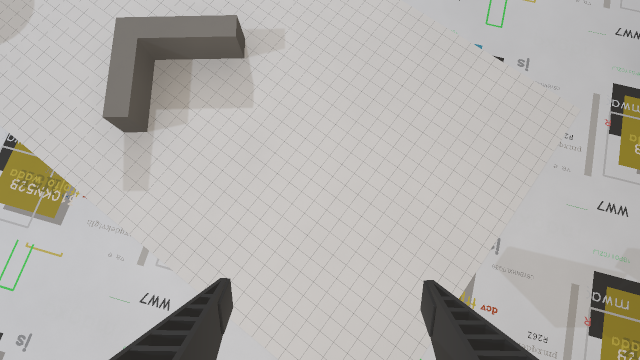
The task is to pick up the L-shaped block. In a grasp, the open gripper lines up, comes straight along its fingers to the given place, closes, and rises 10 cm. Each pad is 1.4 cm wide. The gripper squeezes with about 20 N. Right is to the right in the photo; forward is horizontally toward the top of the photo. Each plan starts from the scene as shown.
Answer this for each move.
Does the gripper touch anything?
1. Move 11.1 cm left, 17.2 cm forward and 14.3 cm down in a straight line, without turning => Yes.
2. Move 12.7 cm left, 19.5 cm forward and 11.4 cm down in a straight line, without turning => Yes.
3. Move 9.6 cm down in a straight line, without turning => No.
